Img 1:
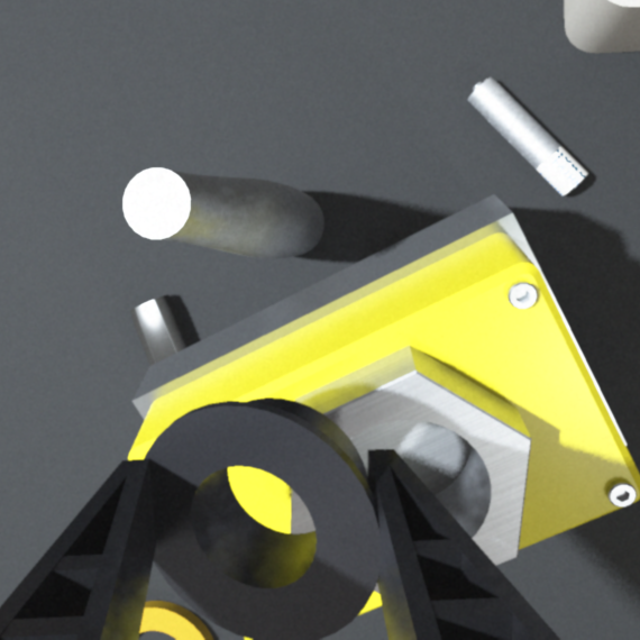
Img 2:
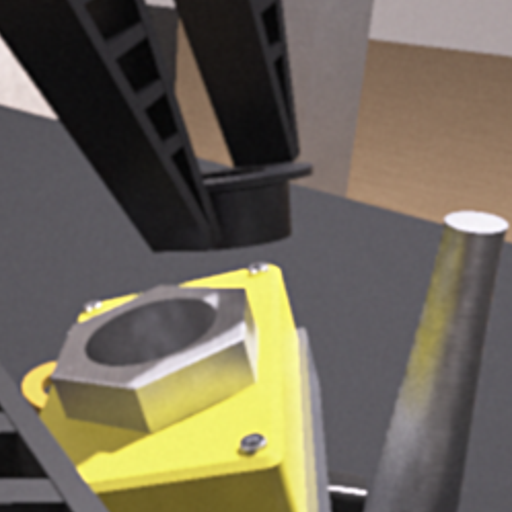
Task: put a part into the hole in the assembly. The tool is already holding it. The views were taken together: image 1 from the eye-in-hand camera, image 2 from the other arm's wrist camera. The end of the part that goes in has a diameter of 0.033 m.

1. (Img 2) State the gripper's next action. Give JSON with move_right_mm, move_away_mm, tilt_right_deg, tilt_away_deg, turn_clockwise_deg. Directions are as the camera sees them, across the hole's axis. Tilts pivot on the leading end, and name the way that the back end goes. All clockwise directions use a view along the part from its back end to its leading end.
{"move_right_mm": -24.3, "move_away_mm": -12.0, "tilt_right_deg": -12, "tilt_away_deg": -11, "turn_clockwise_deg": 0}
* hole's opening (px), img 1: [407, 494]
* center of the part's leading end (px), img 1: [283, 479]
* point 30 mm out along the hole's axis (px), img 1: [424, 598]
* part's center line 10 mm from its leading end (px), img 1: [265, 508]
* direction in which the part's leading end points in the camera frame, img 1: [0.33, -0.22, 0.92]
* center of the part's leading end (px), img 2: [224, 239]
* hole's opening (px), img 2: [149, 330]
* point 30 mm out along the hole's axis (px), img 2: [113, 221]
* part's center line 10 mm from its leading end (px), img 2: [221, 200]
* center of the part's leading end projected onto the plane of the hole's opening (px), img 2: [236, 283]
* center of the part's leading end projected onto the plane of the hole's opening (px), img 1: [287, 444]
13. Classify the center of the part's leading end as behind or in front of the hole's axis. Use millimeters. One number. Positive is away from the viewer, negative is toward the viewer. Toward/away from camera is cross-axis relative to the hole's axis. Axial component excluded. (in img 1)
-12.3
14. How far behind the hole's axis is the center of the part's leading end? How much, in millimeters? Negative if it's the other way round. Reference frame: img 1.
-12.3
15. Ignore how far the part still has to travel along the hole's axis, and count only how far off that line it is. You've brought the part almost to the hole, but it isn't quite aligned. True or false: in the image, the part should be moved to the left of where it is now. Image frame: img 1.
False
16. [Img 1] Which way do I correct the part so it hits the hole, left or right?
right
